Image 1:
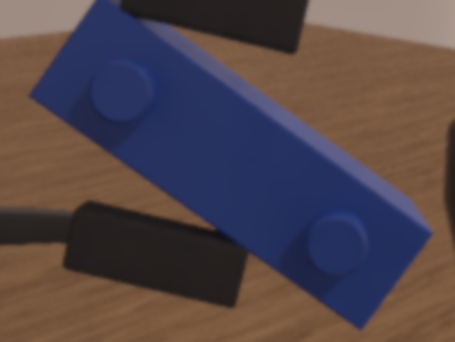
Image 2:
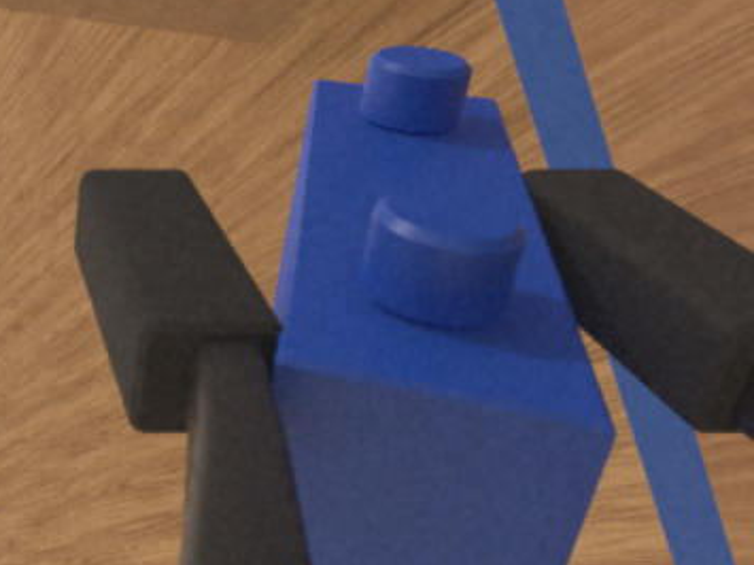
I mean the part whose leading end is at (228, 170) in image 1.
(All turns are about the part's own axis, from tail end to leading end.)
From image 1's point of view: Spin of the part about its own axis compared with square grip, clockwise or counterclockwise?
clockwise
